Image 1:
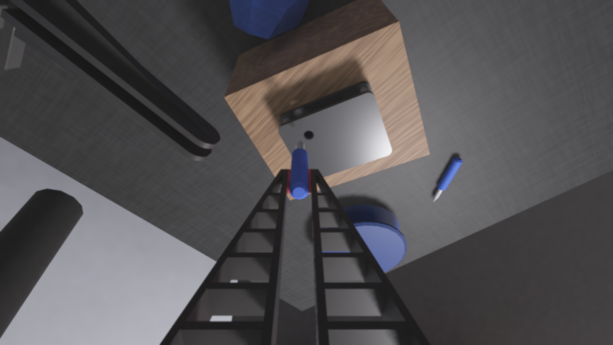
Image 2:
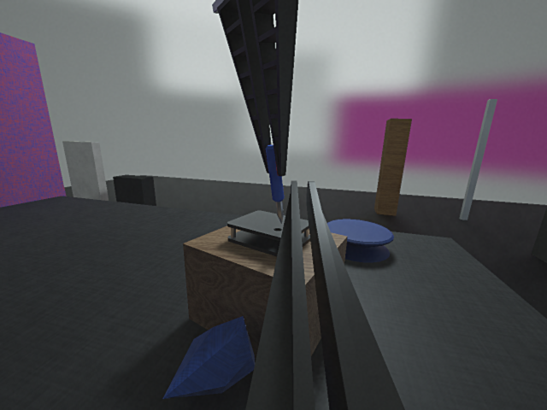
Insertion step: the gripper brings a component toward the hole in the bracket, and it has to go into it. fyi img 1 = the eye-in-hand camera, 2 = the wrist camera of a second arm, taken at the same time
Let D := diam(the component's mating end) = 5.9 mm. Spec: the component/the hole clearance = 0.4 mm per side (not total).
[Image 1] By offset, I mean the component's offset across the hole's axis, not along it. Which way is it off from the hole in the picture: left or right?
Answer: Left
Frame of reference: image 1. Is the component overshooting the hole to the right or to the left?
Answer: left
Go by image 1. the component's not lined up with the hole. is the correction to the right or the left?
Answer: to the right
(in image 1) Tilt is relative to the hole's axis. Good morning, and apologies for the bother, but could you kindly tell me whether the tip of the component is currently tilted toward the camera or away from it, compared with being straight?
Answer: Away
